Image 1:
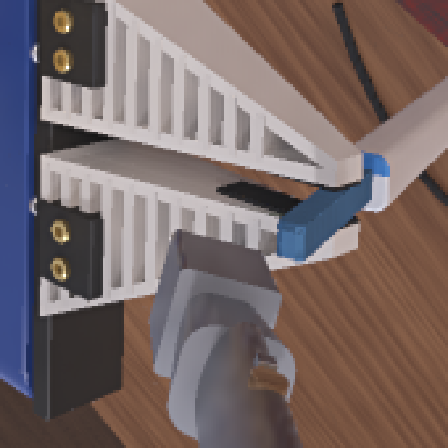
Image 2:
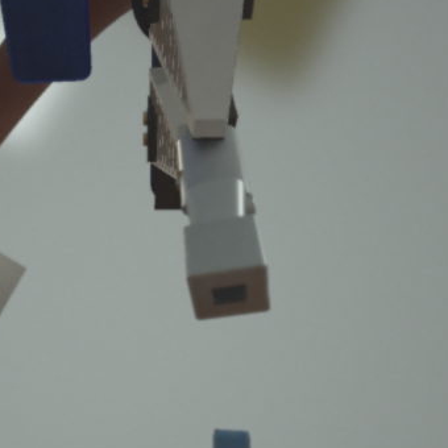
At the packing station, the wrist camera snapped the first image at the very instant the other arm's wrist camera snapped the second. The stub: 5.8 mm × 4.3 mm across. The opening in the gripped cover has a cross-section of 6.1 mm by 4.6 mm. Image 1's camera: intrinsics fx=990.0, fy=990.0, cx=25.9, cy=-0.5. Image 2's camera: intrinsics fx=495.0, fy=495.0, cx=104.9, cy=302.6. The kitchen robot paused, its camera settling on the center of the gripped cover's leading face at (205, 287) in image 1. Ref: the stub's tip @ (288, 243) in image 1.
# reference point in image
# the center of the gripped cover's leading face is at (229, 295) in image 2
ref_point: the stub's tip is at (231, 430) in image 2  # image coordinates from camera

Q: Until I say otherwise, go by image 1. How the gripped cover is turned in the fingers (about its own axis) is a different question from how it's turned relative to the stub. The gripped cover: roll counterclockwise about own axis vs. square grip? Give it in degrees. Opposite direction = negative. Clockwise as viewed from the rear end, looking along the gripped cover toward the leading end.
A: -13
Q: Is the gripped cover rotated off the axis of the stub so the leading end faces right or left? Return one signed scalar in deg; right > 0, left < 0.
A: -30
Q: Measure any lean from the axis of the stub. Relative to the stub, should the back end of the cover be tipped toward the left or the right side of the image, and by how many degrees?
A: Toward the left side, 30 degrees
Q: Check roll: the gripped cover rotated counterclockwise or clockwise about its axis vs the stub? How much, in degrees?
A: clockwise, 13°
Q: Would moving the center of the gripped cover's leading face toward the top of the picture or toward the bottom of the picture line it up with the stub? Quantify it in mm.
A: down, 0.7 mm
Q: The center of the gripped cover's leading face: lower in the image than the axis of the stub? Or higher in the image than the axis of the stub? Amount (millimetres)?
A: higher, 0.7 mm
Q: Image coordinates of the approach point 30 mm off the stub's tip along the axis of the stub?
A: (203, 314)
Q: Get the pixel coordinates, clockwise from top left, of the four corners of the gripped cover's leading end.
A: (173, 227), (264, 251), (237, 347), (147, 323)
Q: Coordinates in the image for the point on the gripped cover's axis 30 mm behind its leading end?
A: (234, 401)
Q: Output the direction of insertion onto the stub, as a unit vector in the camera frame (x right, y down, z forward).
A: [0.57, -0.10, 0.81]
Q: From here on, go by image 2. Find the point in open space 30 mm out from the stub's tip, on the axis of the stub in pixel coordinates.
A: (230, 265)
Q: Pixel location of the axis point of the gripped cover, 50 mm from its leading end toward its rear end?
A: (208, 149)
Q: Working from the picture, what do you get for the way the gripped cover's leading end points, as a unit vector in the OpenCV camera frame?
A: [-0.06, 0.73, -0.68]
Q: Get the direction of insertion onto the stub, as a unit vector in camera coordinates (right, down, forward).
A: [-0.05, 0.98, -0.21]
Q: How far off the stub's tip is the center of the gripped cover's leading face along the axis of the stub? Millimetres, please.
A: 23.7 mm
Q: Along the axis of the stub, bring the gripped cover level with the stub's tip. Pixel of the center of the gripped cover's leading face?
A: (229, 430)
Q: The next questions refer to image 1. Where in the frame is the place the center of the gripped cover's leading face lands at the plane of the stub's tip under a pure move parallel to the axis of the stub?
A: (271, 235)
